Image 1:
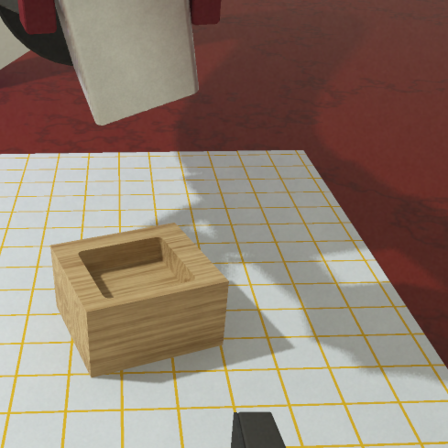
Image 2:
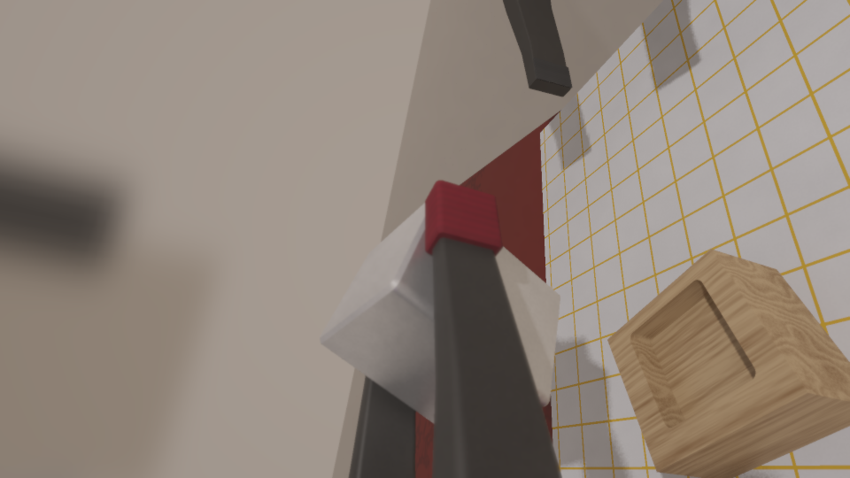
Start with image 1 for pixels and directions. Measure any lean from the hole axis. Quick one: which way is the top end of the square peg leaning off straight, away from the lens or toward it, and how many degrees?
Toward the lens, 22.3°

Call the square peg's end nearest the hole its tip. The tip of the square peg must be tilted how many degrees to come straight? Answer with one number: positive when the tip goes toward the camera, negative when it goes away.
+22.3°

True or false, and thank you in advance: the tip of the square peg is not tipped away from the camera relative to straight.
False

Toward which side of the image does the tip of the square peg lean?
Right

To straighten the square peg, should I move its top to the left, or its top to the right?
Top to the right

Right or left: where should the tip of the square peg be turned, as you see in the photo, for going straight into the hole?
left

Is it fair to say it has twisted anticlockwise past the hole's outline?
No

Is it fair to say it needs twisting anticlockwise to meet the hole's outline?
Yes

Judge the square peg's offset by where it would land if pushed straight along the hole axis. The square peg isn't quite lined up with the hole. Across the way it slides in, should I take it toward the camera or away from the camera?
toward
